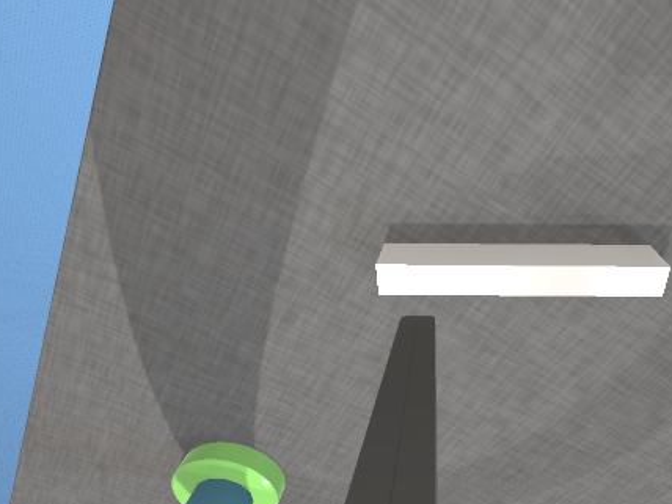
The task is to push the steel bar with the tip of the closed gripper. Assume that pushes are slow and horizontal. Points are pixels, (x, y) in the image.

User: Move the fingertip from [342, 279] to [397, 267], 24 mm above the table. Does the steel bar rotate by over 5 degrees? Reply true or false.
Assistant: false
